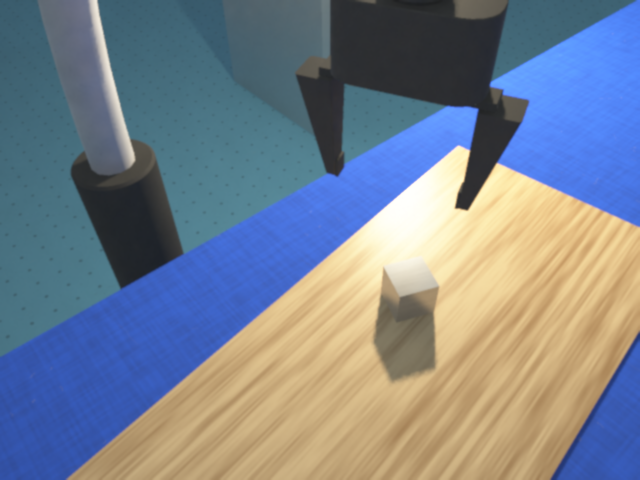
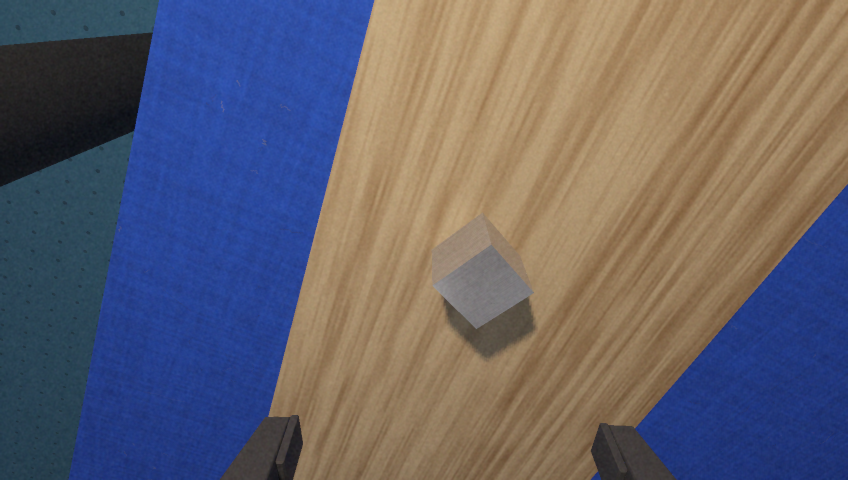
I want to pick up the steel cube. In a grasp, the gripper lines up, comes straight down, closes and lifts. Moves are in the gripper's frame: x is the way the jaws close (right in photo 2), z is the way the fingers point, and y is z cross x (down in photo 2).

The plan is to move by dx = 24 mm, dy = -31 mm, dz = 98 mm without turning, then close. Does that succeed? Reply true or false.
false

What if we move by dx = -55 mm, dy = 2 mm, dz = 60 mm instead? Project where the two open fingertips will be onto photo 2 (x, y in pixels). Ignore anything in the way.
(208, 307) and (416, 313)

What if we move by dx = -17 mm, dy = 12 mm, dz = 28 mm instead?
(280, 384) and (517, 390)

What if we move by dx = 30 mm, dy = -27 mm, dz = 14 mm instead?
(403, 329) and (696, 337)

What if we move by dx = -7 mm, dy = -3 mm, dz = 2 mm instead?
(279, 414) and (571, 421)
